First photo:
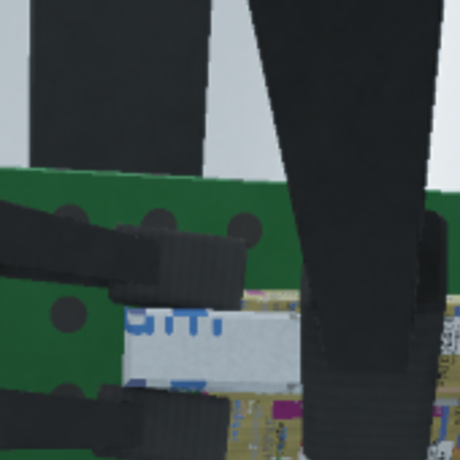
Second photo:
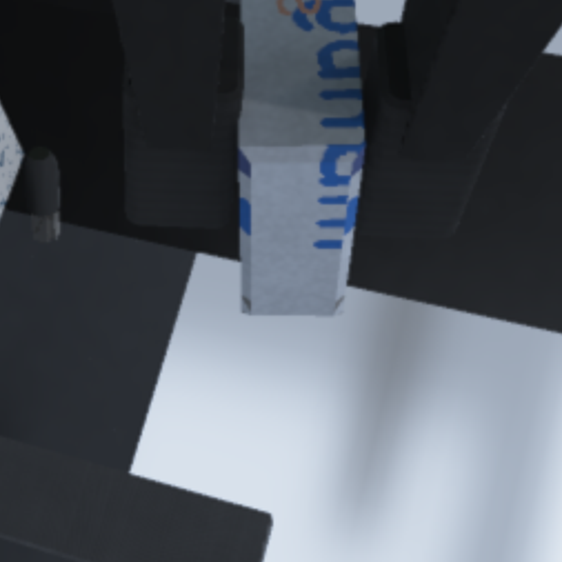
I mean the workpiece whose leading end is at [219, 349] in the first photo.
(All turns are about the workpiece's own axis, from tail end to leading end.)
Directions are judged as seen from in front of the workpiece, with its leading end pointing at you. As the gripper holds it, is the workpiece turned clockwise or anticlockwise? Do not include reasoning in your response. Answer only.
anticlockwise
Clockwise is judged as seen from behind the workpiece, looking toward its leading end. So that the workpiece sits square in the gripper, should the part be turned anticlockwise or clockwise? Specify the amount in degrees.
5° anticlockwise
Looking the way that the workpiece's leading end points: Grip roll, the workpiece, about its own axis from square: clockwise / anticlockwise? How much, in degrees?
5° clockwise
